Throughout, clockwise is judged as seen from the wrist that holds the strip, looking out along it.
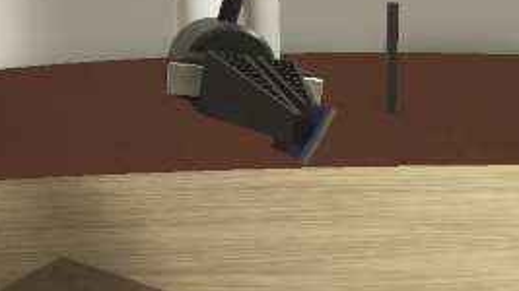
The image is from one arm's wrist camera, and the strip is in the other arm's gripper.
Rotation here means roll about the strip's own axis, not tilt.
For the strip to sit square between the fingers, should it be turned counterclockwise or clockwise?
Clockwise
